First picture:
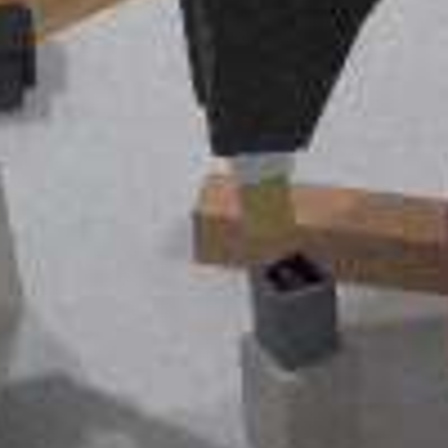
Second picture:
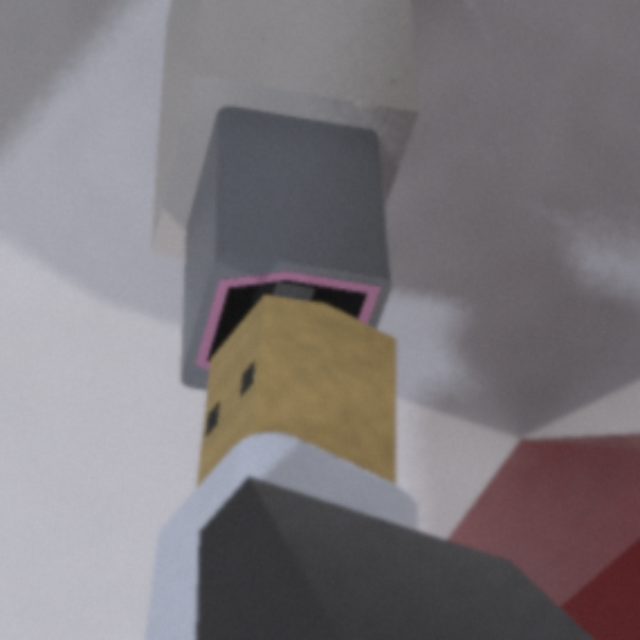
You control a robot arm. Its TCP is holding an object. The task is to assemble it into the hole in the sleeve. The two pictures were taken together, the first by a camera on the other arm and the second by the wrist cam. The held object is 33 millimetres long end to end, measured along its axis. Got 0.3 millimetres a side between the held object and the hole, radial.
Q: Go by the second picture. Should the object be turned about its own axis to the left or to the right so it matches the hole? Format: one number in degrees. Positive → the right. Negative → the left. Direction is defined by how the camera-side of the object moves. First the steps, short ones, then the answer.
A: Across its tip, its midline runs from (237, 324) to (354, 380)
Matched to the hole, that would run from (229, 339) to (363, 366)
So it's rolled about 18° to the right
Answer: -18
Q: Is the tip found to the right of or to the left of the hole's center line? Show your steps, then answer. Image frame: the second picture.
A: Tip at (296, 353), hole at (282, 334)
Gap along the axis ≈ 7.3 mm
Pushed straight in, it lands at (293, 265)
Its miss has a component of 12.8 px to the right
Scale that way ≈ 17.62 px/mm
Offset = 12.8 / 17.62 = 0.7 mm
Answer: right
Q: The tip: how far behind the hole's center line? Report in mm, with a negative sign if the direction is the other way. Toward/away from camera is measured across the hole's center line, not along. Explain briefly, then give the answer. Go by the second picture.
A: The second picture: tip at (296, 353), hole at (282, 334)
The first picture: tip at (268, 222), hole at (291, 274)
Let g be the gap along the axis, d the offset away from the second picture's camera, and s the offset to the right in the second picture
s ≈ 0.7 mm
In the second picture it looks 1.0 mm out along the axis: 0.67 g + 0.74 d = 1.0
In the first picture it looks 8.5 mm out along the axis: 0.79 g - 0.46 d + 0.41 s = 8.5
Solving: g = 7.3 mm, d = -5.3 mm
Answer: -5.3
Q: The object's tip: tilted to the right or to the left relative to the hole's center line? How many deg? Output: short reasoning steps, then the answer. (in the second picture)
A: Tip at (296, 353)
10 mm back along its center line: (287, 489)
If it were straight, that would be at (300, 489)
The difference has a component of 12.7 px to the left
At about 20.36 px/mm, that's 12.7 / 20.36 = 0.6 mm
Its back end leans asin(0.6 / 10) = 3° that way, so its tip points to the right
Answer: right, 3 degrees
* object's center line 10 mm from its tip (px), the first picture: (260, 170)
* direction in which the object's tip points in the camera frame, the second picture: [0.16, -0.67, 0.72]
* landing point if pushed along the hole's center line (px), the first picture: (271, 259)
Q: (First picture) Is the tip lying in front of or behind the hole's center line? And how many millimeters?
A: behind, 4.5 mm
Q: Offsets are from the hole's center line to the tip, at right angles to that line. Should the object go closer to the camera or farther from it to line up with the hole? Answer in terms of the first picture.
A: Closer
